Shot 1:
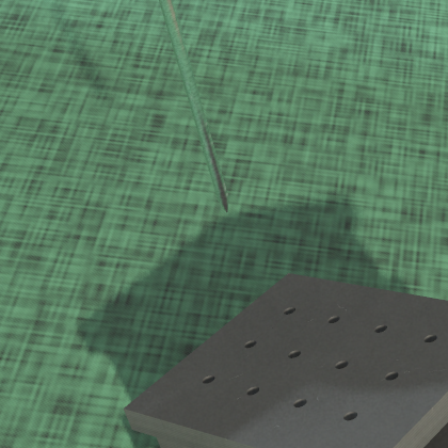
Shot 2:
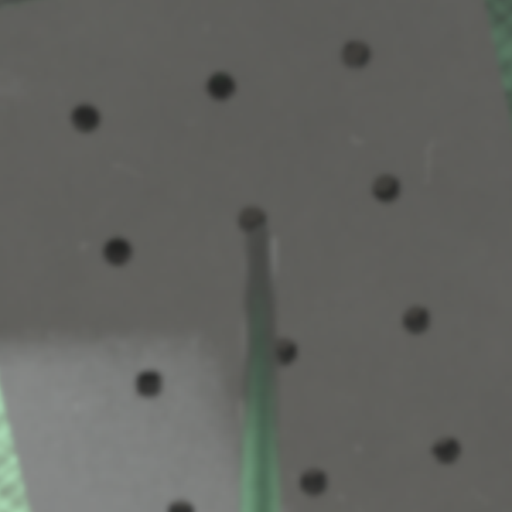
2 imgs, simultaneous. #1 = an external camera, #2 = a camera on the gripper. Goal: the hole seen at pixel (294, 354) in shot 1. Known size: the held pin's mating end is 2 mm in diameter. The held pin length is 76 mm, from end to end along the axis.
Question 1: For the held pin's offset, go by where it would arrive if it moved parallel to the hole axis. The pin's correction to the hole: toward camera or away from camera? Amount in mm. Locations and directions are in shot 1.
Toward camera, 4.9 mm.

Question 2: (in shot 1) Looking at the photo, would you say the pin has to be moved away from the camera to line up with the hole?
No

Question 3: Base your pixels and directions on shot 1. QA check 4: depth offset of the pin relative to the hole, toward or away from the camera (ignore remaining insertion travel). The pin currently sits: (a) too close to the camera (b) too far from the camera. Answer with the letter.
b

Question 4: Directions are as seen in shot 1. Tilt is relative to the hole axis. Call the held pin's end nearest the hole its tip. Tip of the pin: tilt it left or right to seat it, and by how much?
Right by 2.8°

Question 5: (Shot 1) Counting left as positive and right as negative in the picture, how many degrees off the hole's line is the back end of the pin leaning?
-2.8°

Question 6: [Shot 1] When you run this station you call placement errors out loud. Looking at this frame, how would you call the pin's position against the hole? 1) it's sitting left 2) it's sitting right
1

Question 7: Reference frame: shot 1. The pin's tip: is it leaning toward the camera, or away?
away

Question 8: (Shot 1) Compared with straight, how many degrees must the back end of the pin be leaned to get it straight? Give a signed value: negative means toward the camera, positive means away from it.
+11.5°
